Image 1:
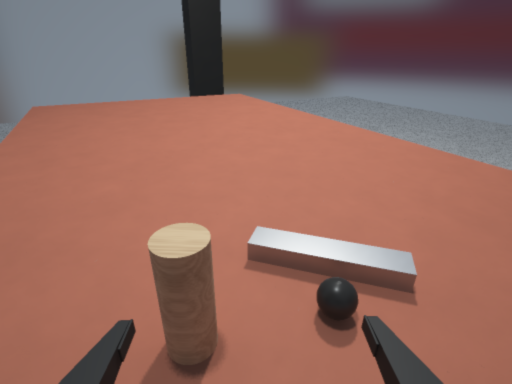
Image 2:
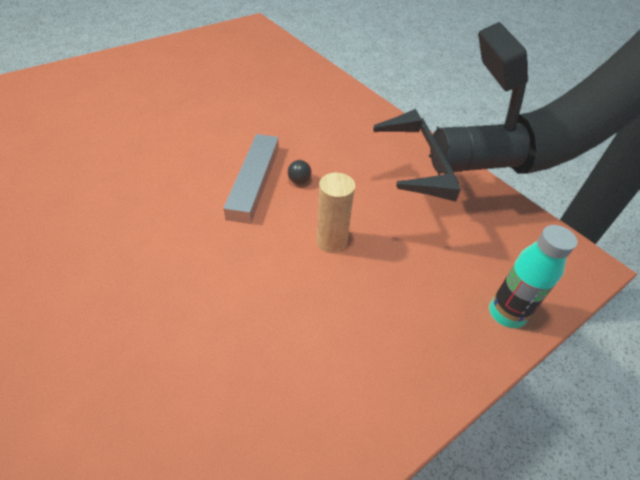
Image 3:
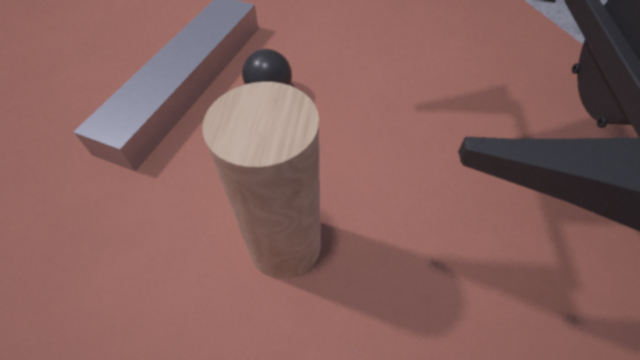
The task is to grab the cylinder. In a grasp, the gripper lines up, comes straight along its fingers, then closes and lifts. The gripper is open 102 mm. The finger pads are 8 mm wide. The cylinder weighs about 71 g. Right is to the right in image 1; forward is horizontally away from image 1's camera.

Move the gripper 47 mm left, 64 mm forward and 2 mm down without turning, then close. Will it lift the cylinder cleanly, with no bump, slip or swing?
Yes.

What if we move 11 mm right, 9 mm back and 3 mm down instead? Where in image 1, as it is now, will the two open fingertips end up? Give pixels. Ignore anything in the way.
(154, 349) and (394, 344)

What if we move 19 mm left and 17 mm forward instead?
(109, 296) and (314, 293)

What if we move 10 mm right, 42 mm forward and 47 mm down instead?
(186, 322) and (344, 319)

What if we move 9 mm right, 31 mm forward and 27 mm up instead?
(166, 233) and (369, 231)
